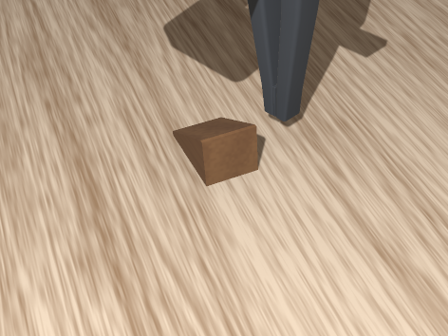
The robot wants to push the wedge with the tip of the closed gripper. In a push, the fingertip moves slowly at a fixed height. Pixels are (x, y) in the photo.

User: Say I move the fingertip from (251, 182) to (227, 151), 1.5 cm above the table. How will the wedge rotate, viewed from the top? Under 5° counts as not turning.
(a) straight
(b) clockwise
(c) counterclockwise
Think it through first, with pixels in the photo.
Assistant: In the photo, it goes mostly up.
The center of mass is at (217, 144). Projected to the push's height, it's at (217, 137).
The push's line passes through the center of mass.
Pushing up, through the center of mass, slides it with almost no turn.
Answer: a
